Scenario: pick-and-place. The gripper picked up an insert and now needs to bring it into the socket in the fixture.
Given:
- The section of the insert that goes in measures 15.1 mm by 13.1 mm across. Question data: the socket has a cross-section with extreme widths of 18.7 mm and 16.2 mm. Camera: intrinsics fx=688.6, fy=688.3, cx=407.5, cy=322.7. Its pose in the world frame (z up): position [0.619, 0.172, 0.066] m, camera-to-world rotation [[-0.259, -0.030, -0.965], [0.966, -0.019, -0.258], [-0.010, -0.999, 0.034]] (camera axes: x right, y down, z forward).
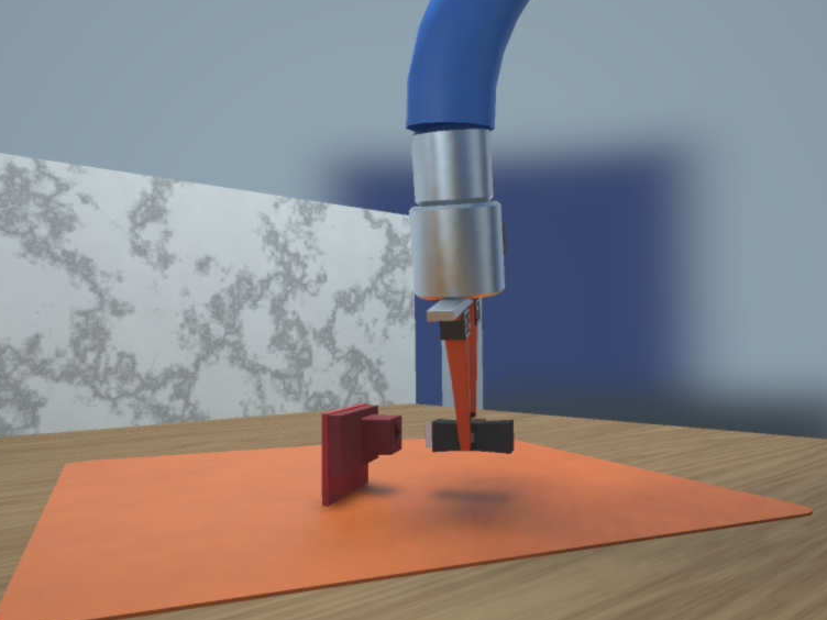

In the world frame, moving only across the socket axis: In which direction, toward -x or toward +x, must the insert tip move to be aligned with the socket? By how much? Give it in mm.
Can't tell exactly from this view: somewhere between 6.0 mm -x and 5.0 mm +x. I'd look again from closer, or from another side.
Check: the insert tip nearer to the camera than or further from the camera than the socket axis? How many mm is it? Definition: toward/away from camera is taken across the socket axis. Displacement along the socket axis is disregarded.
Hard to tell from this view: probably between 5.0 mm nearer and 7.0 mm further. I'd look again from closer, or from another side.
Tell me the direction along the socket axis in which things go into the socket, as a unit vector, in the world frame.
[0.00, -1.00, 0.00]
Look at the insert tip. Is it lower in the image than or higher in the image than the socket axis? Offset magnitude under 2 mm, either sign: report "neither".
neither
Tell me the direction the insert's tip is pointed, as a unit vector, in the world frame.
[0.00, -1.00, -0.01]
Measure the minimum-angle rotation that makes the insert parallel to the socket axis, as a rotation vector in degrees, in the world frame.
[0, 0, 0]
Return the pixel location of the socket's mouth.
(396, 434)
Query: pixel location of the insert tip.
(426, 434)
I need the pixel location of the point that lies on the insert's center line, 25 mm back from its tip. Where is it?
(464, 435)
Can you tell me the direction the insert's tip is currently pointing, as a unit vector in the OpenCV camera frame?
[-0.97, 0.03, 0.26]
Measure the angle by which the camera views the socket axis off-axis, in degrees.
74
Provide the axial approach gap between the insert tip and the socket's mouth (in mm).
20.4
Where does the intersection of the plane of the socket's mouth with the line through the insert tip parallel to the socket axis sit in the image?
(396, 434)
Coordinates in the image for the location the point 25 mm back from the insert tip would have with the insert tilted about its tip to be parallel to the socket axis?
(464, 435)
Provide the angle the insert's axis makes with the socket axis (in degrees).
0
